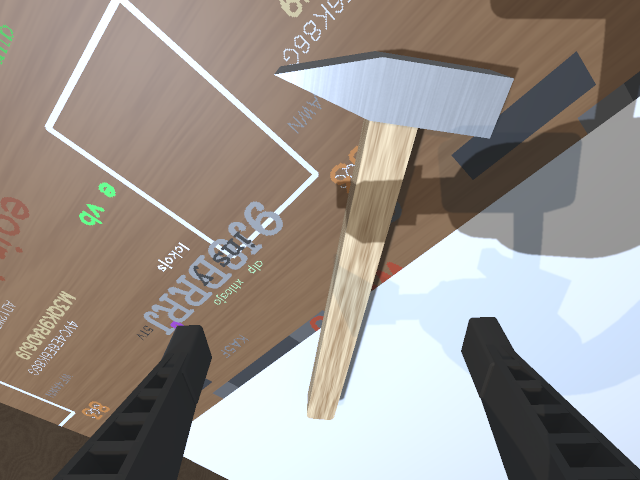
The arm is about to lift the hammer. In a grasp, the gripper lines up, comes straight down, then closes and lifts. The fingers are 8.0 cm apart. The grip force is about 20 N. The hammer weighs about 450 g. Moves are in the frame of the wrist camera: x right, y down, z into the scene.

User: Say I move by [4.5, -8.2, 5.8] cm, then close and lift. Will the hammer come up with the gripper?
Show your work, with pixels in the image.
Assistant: Open fingertips: [340, 135] and [510, 128]
Their height above the table: 1.6 cm
Way in: clear.
The fingers overlap it by 1.0 cm from their tips.
Width at the pads: 5.7 cm
Once gripped, the pads press on it about 10° from head-on.
Weight: about 450 g
Center of mass: [394, 131], 1.5 cm horizontally from the middle of where it's gripped
The pads can hold that.
Answer: Yes.

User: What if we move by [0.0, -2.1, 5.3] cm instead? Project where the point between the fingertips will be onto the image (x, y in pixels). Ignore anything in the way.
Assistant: [329, 260]

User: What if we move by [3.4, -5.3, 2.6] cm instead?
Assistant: [420, 182]

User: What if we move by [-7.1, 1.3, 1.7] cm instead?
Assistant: [135, 361]

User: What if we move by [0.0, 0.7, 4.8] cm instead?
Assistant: [330, 324]
